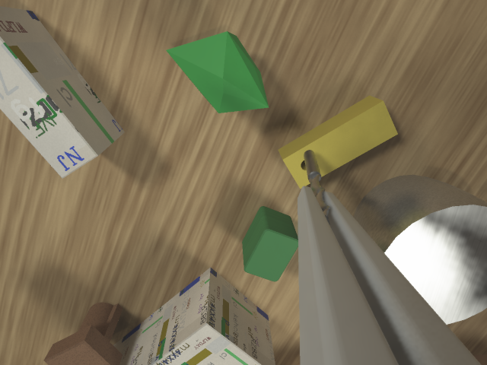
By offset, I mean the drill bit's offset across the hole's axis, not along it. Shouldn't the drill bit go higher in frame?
No
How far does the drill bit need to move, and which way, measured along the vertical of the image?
8.6 mm toward the bottom
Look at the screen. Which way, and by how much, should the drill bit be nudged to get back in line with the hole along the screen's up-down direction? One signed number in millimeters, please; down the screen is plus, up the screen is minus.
+8.6 mm
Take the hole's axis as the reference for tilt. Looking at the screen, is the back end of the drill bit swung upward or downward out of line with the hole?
downward
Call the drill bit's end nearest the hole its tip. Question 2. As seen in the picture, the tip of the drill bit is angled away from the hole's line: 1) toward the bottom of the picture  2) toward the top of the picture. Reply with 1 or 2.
2
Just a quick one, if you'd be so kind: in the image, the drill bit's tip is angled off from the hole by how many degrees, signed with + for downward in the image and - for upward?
-2°
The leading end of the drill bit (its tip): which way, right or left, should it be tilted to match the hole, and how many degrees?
Left, 8°
